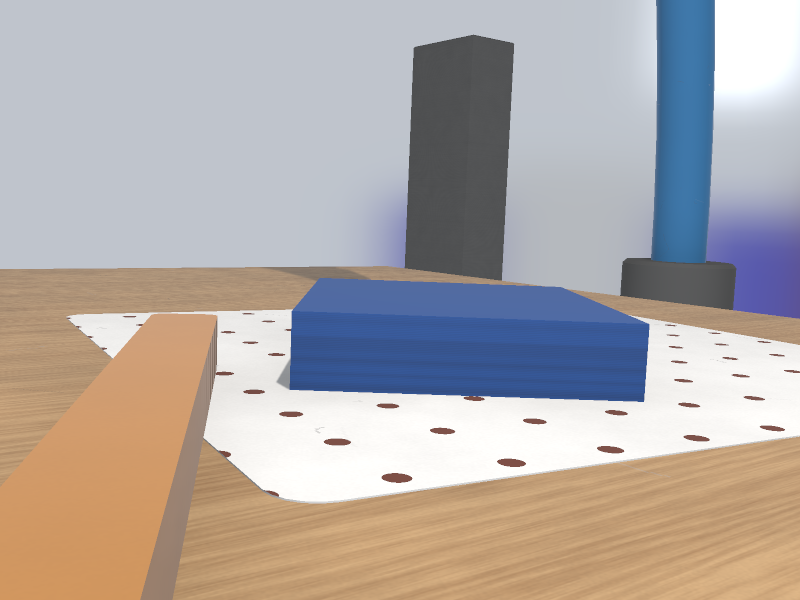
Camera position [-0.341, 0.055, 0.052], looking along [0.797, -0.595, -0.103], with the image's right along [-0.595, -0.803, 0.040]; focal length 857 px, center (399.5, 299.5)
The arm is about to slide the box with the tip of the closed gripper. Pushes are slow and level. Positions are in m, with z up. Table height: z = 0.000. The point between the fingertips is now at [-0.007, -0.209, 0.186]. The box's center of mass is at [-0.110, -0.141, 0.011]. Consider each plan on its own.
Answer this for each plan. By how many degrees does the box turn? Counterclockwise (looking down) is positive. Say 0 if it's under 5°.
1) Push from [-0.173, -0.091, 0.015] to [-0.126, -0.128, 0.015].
0
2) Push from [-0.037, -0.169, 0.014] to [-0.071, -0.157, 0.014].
0
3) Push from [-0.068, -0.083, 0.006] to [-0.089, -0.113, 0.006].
0
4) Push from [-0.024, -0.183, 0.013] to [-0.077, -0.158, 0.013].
0
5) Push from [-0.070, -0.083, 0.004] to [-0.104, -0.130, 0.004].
0
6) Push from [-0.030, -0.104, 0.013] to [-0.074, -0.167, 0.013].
-31
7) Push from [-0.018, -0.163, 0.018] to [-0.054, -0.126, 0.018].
15
